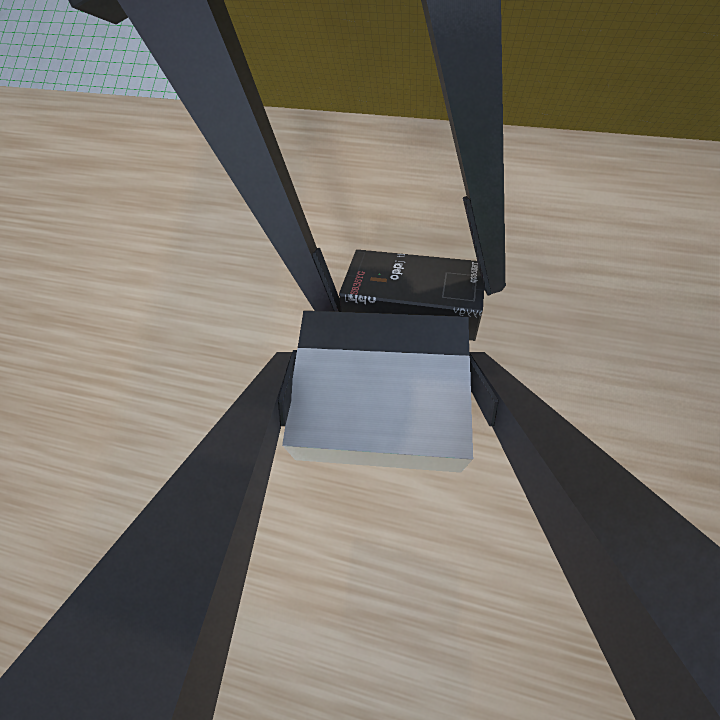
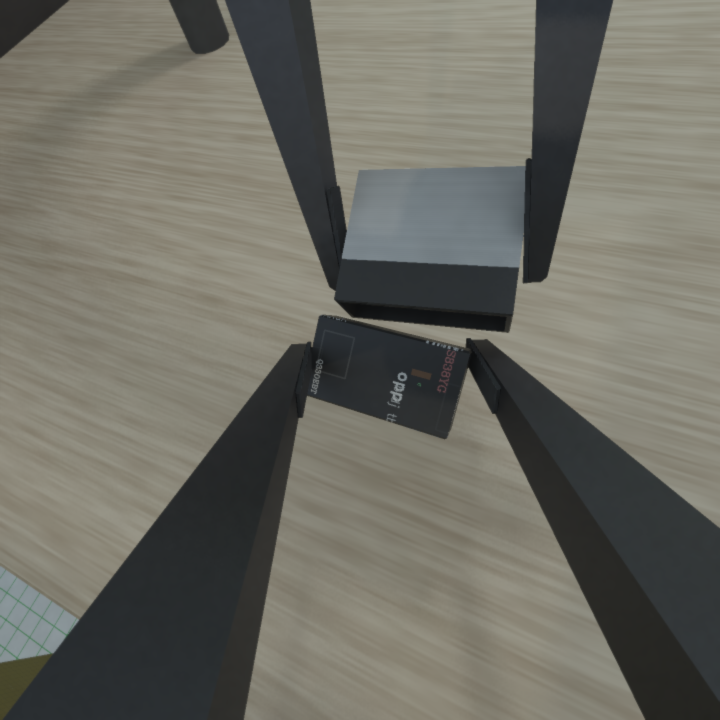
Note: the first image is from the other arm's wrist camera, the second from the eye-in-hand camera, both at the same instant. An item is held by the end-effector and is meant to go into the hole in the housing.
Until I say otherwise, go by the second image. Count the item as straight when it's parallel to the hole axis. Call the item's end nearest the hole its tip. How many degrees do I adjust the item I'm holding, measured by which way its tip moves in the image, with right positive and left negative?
-4.6°

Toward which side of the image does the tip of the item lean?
Right

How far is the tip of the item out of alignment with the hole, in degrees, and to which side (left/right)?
4.6 degrees, right

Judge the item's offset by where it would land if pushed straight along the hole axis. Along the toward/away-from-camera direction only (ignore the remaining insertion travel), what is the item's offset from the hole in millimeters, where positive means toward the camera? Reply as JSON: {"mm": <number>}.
{"mm": -3.7}

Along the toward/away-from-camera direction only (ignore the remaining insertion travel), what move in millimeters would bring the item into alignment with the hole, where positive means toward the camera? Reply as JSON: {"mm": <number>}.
{"mm": 3.7}

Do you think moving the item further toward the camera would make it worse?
No

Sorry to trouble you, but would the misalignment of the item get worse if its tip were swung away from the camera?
No

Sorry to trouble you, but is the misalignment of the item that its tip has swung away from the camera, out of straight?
No

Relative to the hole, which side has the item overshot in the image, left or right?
Left

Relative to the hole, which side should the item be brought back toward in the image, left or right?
Right

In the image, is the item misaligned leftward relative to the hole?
Yes
